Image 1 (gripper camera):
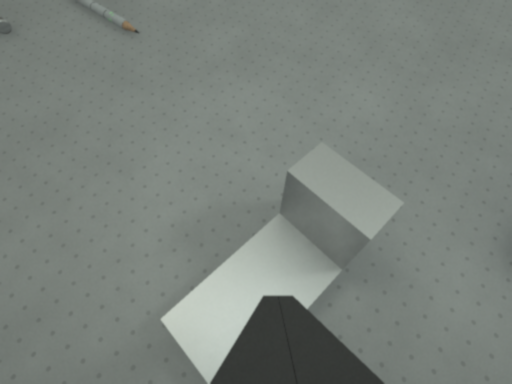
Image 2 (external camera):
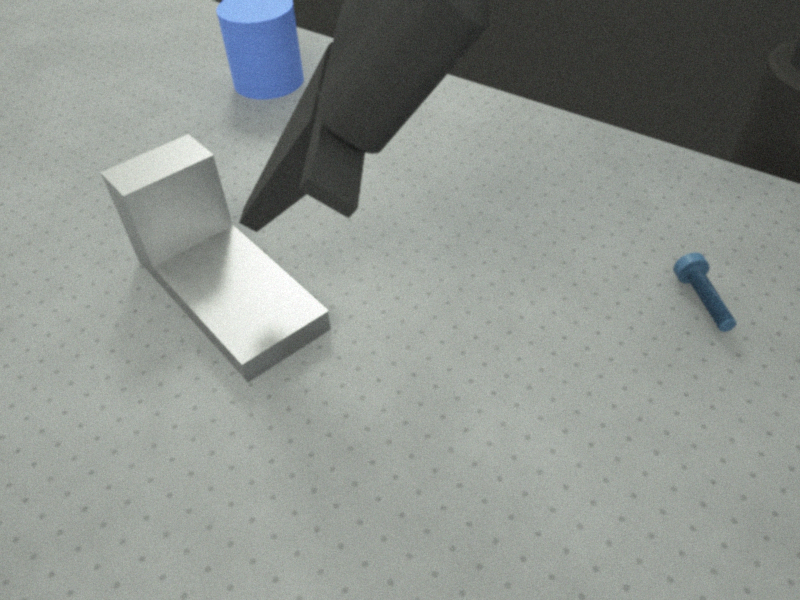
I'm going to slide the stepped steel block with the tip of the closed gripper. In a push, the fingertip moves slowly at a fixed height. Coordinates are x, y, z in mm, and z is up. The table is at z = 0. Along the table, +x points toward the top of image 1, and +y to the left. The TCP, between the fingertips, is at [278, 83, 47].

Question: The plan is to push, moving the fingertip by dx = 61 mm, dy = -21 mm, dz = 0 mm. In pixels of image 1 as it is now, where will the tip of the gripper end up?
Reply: [316, 172]

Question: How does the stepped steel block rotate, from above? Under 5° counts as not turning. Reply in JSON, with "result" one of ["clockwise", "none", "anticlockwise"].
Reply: {"result": "none"}

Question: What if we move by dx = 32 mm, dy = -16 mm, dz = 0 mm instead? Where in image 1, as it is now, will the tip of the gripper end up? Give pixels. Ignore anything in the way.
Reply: [310, 227]

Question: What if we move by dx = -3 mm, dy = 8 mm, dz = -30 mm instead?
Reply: [256, 323]

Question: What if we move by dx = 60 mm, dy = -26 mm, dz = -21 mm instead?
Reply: [317, 195]

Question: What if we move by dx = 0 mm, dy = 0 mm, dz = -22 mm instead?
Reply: [273, 313]

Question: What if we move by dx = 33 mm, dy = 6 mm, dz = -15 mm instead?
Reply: [261, 238]
